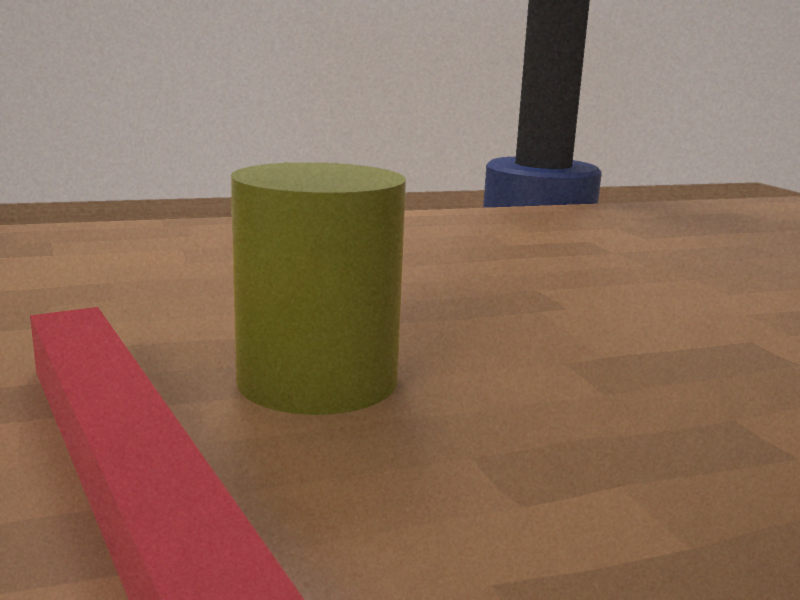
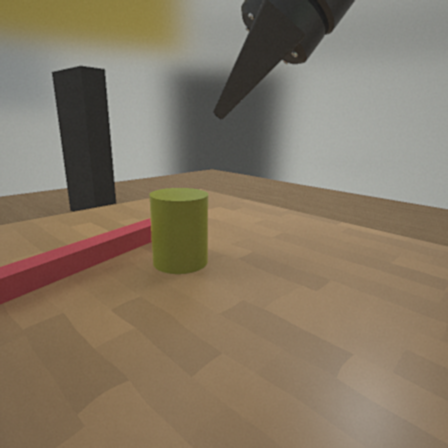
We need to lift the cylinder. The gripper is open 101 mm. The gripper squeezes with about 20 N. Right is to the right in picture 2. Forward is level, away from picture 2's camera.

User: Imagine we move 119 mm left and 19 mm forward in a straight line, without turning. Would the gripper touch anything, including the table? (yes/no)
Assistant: no
